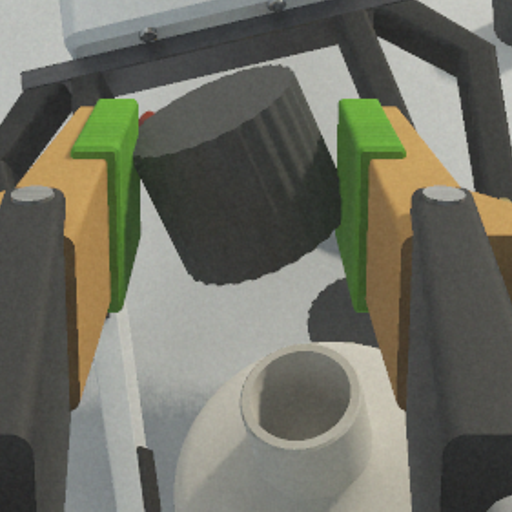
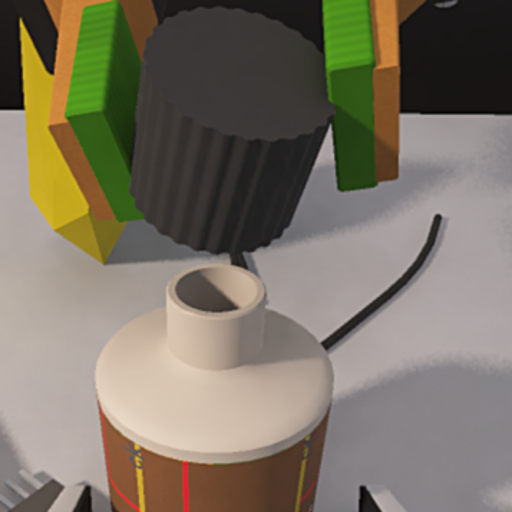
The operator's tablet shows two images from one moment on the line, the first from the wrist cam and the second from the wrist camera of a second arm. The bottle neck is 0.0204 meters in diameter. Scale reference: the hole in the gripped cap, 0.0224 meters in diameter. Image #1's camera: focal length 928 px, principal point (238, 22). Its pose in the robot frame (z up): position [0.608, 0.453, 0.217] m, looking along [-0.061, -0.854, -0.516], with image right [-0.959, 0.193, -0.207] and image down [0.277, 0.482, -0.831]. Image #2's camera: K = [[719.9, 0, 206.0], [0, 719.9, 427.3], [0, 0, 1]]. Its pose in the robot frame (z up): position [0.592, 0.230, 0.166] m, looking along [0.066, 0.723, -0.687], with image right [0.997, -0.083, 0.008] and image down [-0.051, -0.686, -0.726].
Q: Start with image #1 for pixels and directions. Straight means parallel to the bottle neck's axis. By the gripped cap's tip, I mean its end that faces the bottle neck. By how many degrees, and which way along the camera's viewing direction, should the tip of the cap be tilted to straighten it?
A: 19° away from the camera
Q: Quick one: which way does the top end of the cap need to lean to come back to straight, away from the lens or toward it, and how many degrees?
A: Toward the lens, 19°
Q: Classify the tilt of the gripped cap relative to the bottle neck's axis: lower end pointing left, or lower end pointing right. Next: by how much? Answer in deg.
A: right, 9°
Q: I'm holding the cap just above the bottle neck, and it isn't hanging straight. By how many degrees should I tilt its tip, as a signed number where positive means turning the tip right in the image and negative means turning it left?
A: -9°
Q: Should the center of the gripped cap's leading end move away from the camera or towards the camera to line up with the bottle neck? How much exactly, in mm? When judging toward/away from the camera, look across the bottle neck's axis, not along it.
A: towards, 10.9 mm
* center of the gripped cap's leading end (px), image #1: (266, 229)
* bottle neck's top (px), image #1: (300, 393)
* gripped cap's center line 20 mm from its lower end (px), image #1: (215, 120)
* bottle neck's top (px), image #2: (216, 289)
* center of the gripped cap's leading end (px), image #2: (212, 189)
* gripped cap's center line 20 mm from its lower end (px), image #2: (240, 83)
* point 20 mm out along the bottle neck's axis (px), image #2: (218, 195)
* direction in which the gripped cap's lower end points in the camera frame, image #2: [-0.19, 0.47, 0.86]
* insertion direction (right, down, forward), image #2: [-0.01, 0.73, 0.69]
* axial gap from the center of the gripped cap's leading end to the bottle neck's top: 26.2 mm
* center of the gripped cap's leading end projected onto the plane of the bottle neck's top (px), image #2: (210, 320)
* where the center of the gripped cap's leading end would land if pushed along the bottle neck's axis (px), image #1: (295, 338)
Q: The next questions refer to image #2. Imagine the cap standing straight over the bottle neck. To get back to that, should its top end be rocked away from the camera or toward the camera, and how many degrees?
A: Away from the camera, 18 degrees.
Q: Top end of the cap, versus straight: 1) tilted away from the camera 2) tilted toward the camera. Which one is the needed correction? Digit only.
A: 1
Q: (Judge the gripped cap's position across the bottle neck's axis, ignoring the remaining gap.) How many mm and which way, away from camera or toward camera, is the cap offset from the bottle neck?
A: 11.0 mm toward the camera.
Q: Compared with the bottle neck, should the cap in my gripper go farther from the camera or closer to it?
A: It should go farther from the camera.
